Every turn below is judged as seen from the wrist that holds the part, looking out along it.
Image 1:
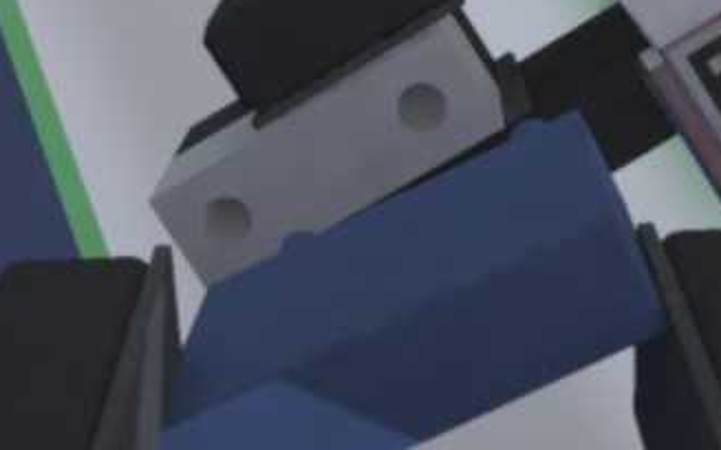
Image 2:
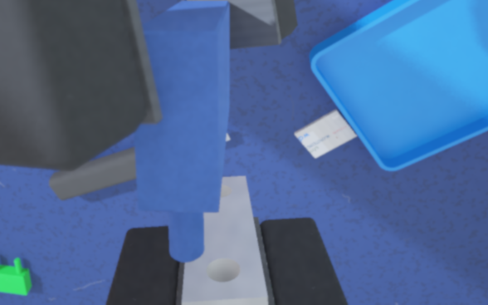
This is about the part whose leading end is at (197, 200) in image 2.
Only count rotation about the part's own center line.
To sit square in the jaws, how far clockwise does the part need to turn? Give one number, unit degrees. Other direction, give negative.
25
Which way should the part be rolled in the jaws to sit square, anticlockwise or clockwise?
clockwise
